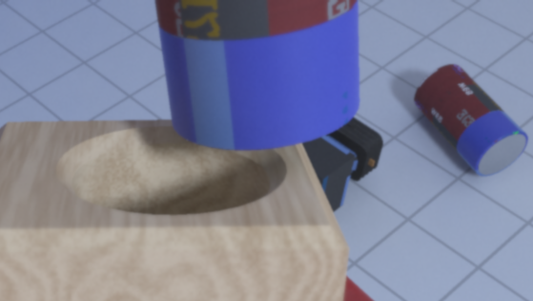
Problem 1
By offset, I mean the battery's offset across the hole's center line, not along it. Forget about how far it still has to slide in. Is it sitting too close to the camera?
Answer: No
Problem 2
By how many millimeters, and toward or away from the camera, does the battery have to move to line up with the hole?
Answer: 10 mm toward the camera.
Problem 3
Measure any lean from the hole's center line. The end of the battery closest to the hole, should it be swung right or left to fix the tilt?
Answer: It should be swung left.
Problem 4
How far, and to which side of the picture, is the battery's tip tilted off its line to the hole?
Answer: 7.7° to the right
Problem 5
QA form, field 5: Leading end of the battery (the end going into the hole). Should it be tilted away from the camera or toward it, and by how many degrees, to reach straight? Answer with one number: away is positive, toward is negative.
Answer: -3.5°
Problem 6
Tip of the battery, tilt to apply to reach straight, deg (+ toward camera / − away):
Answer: 3.5°
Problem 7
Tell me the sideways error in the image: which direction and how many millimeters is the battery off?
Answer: Right, 13 mm
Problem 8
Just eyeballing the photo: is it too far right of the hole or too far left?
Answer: It's too far right.
